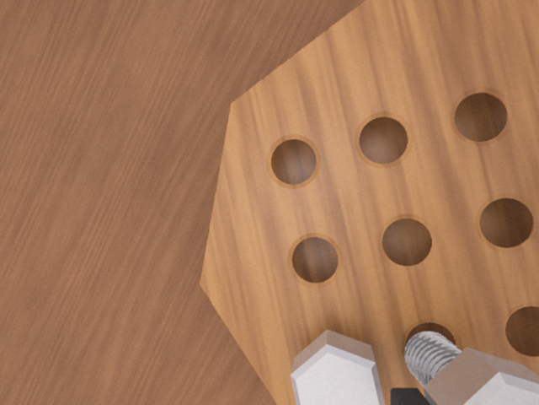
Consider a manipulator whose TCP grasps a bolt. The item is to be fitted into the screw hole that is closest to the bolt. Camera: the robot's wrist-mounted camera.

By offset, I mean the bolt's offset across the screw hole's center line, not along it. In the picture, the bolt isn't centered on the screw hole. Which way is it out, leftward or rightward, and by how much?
Leftward, 2.6 mm
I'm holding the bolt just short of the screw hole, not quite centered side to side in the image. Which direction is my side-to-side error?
Leftward.
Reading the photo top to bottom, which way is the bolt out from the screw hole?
Toward the bottom
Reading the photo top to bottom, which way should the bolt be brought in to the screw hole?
Toward the top
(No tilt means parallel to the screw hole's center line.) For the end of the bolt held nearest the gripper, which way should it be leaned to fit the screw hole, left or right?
left
